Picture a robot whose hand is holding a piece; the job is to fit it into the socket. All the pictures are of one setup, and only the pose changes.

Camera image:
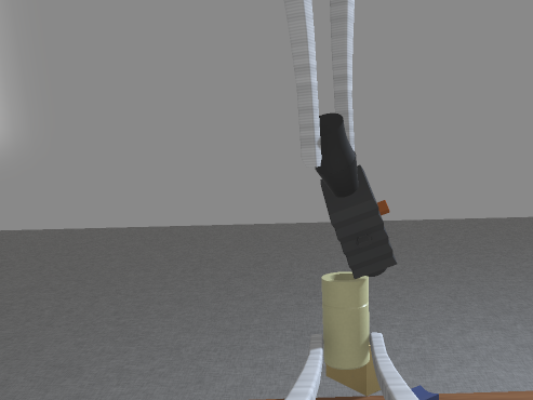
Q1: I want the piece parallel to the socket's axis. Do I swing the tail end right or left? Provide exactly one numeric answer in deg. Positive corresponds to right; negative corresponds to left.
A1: +15.3
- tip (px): (374, 266)

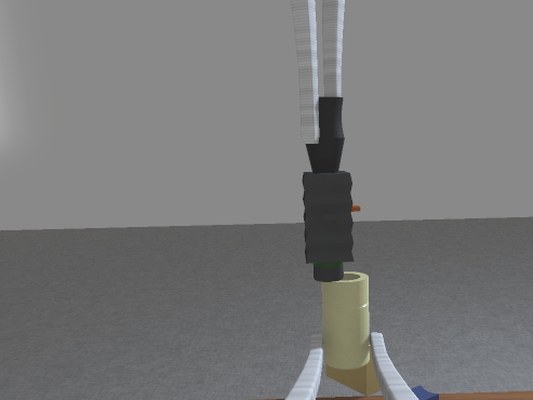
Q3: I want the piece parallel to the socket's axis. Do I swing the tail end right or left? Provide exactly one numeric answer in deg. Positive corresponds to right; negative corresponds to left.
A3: 0.0
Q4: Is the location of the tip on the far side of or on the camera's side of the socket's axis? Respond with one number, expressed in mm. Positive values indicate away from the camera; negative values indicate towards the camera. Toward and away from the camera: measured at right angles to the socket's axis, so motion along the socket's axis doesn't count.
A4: -9.0
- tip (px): (328, 278)

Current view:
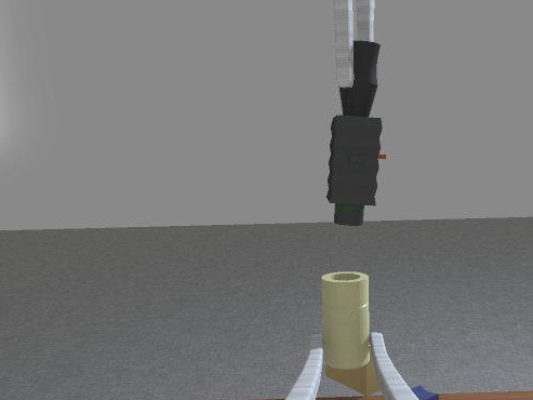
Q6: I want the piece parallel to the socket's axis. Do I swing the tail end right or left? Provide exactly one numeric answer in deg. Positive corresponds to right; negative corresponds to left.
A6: -5.3
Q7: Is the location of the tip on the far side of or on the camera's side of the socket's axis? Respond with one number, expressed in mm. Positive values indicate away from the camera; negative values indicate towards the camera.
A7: -1.3
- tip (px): (348, 223)

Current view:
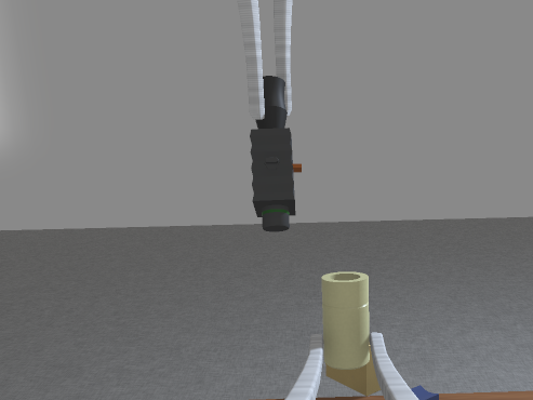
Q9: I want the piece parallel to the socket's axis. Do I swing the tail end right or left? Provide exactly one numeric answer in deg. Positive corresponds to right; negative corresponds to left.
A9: +1.1
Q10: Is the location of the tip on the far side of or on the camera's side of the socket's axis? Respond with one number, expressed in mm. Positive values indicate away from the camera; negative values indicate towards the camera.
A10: +12.8
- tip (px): (276, 228)

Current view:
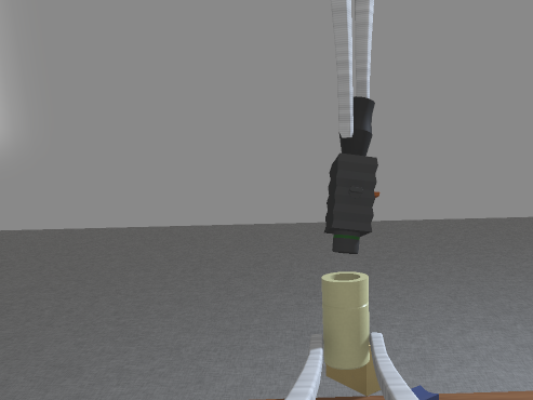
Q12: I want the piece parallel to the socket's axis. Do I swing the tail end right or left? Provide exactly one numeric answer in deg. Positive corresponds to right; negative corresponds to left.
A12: -6.4
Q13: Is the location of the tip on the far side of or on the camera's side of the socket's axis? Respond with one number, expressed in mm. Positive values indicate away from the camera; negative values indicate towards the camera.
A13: +13.7
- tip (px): (345, 252)

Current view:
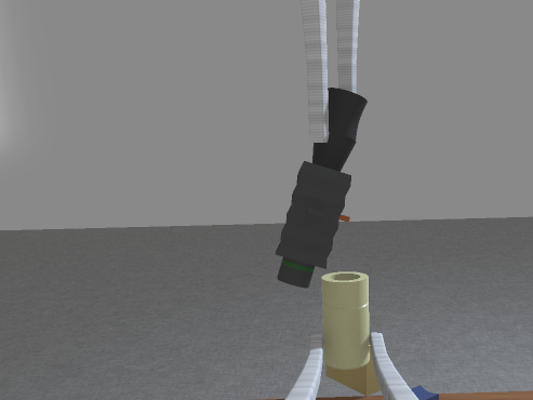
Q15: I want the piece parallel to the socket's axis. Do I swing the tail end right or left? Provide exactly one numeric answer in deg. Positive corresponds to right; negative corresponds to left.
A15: -18.2
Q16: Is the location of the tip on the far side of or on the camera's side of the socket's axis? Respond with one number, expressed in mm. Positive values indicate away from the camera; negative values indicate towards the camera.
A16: -24.4
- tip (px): (292, 283)

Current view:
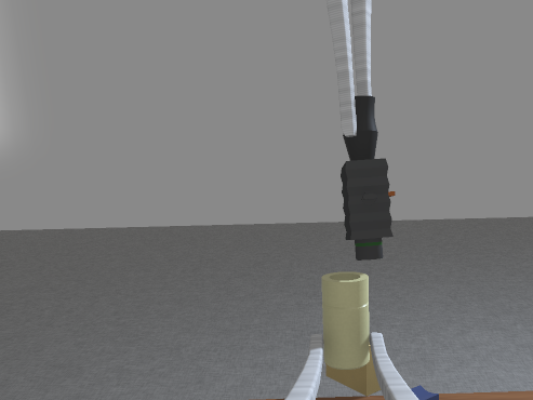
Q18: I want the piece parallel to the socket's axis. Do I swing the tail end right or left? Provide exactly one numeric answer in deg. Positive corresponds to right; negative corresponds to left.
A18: +3.3
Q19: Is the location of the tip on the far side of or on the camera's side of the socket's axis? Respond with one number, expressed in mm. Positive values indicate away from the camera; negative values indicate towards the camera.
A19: +8.8
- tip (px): (369, 259)

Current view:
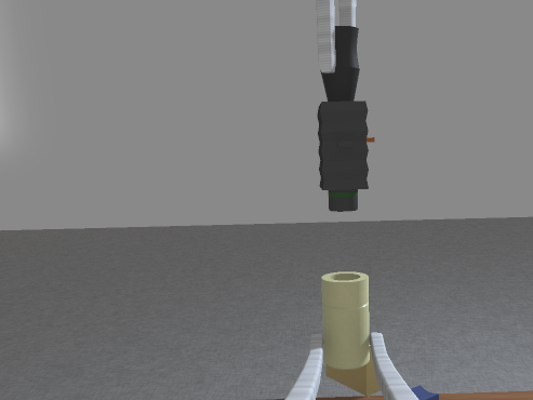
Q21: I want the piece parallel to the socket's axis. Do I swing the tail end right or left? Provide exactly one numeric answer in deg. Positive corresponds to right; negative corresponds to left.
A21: 0.0
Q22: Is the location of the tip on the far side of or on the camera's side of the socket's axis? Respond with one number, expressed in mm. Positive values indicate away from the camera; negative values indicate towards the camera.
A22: 0.0
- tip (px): (343, 210)
